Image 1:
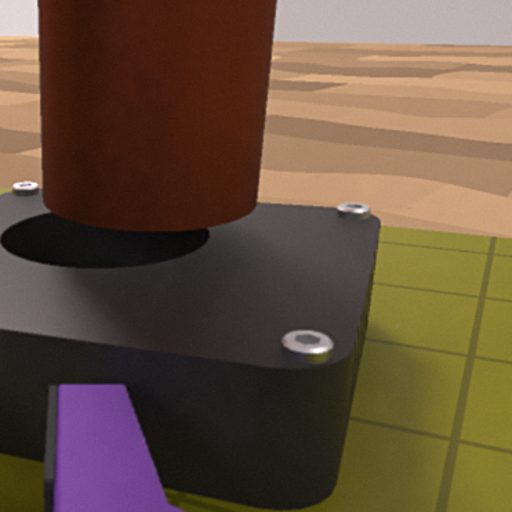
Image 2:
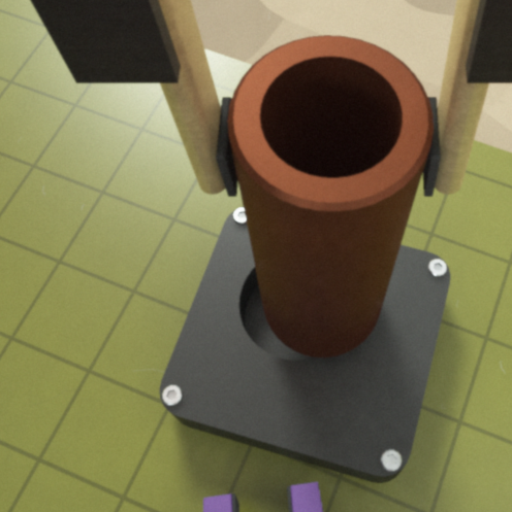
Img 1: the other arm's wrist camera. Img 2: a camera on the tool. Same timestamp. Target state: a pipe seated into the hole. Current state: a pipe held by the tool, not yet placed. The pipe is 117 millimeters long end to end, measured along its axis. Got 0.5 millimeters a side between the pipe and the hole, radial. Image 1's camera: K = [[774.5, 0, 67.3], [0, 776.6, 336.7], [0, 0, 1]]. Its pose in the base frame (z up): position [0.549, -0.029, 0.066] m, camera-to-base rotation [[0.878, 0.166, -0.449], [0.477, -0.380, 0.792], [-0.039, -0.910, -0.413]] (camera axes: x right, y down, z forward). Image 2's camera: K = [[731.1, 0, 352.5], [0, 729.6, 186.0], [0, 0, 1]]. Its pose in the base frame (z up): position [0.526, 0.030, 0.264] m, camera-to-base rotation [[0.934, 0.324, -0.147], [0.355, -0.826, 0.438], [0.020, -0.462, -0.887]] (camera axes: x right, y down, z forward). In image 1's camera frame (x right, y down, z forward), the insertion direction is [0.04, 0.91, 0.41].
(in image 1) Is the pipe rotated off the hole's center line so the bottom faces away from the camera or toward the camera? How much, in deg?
1.5° away
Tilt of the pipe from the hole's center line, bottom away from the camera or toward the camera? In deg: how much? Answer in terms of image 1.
1.5° away
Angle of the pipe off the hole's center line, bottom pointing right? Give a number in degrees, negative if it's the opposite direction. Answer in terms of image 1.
-1.7
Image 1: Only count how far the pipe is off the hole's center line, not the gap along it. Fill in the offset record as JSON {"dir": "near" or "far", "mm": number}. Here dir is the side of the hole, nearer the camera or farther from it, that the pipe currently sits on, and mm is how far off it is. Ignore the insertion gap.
{"dir": "near", "mm": 2.0}
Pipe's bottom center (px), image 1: [148, 197]
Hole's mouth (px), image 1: [104, 233]
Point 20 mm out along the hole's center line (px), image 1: [101, 128]
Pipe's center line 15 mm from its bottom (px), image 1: [151, 115]
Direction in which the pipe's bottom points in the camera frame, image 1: [0.01, 0.90, 0.44]
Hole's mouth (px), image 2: [298, 301]
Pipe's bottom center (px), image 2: [322, 298]
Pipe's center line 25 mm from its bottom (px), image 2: [323, 274]
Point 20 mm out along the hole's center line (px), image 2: [295, 281]
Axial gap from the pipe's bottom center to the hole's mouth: 7.4 mm
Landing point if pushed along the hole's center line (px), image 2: [322, 305]
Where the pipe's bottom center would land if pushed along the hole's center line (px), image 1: [148, 235]
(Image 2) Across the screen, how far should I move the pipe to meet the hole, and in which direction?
8.4 mm to the left
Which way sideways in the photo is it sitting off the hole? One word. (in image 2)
right
